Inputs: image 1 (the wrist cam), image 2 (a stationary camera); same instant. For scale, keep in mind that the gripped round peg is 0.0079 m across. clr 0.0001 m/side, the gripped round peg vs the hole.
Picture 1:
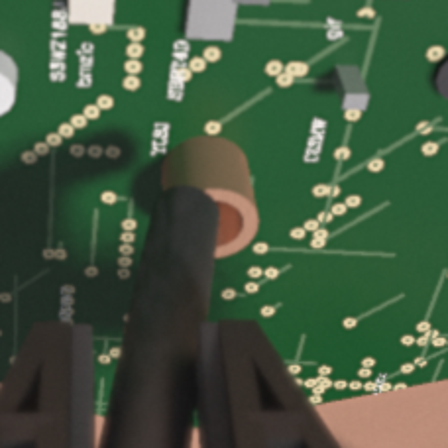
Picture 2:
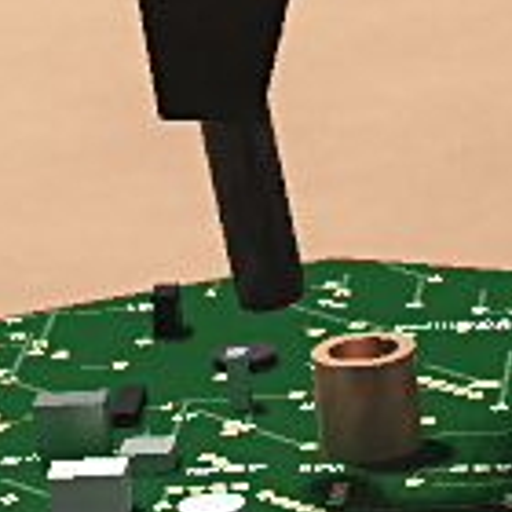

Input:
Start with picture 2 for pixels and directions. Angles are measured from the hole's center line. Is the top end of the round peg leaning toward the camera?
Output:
Yes

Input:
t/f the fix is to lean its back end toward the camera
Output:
false

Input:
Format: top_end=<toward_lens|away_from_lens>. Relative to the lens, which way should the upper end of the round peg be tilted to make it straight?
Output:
top_end=away_from_lens

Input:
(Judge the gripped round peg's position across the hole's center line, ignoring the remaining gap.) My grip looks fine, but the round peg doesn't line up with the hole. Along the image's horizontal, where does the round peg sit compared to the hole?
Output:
To the left of it.

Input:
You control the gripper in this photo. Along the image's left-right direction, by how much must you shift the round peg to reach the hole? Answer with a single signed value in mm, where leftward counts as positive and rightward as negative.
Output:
-9.6 mm

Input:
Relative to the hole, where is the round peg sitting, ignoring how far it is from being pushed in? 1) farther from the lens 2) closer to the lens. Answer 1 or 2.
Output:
2

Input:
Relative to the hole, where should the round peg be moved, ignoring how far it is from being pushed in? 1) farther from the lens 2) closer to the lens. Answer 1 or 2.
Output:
1

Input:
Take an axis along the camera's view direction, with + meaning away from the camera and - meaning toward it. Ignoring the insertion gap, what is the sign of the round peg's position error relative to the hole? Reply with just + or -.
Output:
-

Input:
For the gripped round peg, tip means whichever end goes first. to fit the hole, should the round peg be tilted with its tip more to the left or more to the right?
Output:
left

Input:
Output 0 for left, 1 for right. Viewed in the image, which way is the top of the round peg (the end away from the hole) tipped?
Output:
0

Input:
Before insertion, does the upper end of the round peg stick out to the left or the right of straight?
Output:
left
